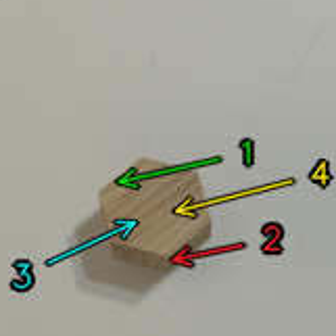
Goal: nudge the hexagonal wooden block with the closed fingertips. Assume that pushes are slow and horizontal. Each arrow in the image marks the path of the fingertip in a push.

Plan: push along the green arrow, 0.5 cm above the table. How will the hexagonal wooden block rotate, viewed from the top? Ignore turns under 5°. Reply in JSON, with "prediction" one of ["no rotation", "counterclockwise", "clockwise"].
{"prediction": "counterclockwise"}
